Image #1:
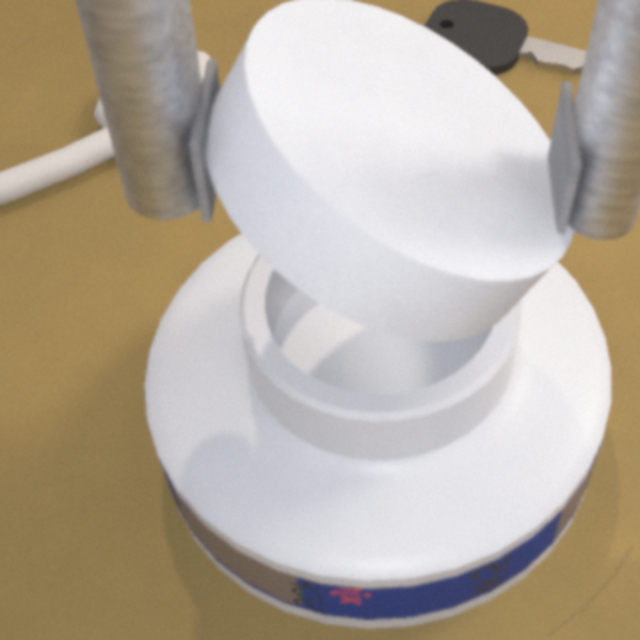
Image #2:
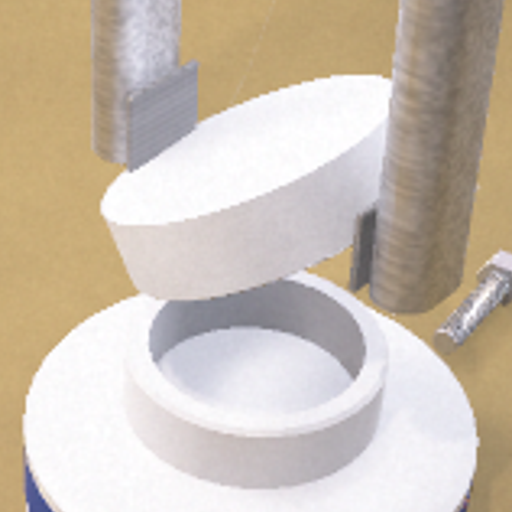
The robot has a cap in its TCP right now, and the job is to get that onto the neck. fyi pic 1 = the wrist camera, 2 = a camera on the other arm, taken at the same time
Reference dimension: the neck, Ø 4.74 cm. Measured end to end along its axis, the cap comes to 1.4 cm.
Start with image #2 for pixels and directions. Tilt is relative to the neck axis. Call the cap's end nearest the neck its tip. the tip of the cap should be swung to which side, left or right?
left
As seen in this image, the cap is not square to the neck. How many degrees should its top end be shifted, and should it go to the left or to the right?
25.4 degrees, to the right
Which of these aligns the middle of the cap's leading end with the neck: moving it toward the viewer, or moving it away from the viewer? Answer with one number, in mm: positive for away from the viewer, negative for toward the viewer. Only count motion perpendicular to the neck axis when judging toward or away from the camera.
-0.6
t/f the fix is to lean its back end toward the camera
true
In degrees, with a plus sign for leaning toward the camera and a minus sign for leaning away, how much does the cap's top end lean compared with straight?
-15.1°
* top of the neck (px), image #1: (382, 296)
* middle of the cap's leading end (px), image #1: (375, 196)
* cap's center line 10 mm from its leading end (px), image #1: (408, 150)
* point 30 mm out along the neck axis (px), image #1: (379, 168)
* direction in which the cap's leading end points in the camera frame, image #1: [-0.54, 0.59, 0.60]
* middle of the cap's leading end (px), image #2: (275, 223)
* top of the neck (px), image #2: (256, 342)
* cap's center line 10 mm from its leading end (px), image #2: (255, 169)
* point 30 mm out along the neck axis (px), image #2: (269, 203)
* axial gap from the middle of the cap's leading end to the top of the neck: 25.7 mm
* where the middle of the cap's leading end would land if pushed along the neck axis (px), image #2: (264, 340)
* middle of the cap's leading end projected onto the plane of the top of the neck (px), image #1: (377, 302)
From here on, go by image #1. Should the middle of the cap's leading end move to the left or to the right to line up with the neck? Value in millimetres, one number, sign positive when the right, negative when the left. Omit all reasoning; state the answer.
0.8
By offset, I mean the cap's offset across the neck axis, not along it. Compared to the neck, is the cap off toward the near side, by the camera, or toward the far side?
Toward the near side, 1.3 mm.
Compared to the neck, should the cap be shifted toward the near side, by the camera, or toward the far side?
Toward the far side, 1.3 mm.
